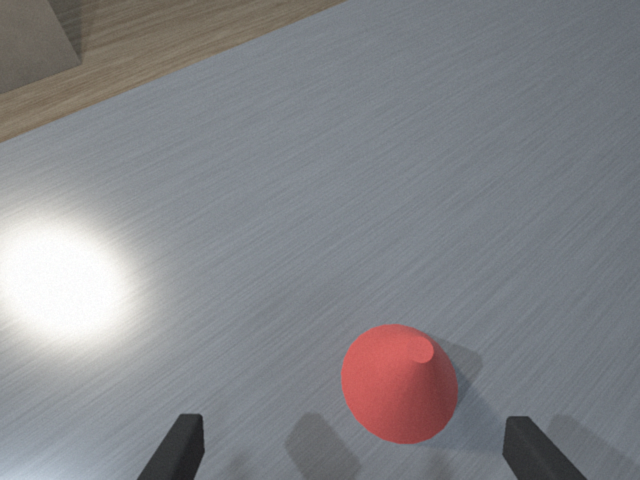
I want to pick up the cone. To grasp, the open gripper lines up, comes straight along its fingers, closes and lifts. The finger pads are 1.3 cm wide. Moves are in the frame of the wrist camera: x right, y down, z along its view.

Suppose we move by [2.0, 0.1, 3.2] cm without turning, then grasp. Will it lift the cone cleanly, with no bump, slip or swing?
No.
